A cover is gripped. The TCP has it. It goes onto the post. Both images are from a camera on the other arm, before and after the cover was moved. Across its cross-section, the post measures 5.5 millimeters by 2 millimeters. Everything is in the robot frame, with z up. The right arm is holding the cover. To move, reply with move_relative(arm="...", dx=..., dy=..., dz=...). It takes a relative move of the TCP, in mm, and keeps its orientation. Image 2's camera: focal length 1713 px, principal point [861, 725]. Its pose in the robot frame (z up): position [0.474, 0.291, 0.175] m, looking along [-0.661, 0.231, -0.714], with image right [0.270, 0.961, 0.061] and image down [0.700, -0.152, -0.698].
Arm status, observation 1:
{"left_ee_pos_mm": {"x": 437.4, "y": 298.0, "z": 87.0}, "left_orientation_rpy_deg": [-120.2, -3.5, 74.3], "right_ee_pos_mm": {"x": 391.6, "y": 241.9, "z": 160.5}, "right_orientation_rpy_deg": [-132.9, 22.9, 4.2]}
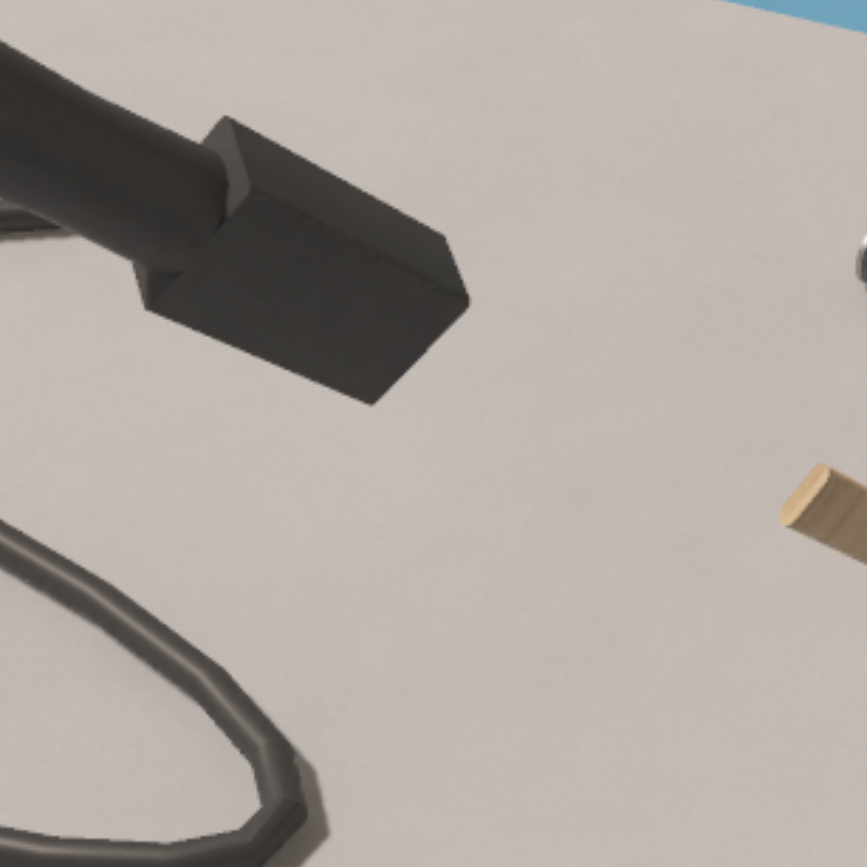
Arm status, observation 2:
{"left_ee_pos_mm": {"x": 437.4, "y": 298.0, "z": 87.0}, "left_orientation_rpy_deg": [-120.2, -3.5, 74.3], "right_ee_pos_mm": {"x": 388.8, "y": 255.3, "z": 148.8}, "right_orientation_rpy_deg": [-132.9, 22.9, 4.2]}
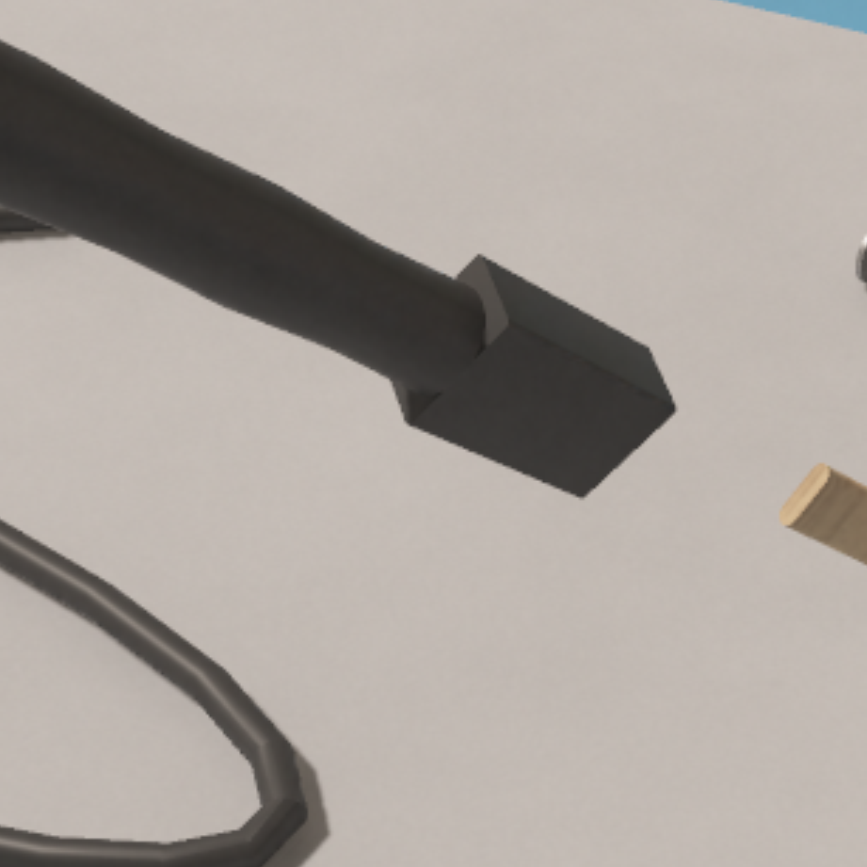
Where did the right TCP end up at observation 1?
{"x": 391.6, "y": 241.9, "z": 160.5}
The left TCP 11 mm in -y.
move_relative(arm="left", dx=0.0, dy=-11.0, dz=0.0)
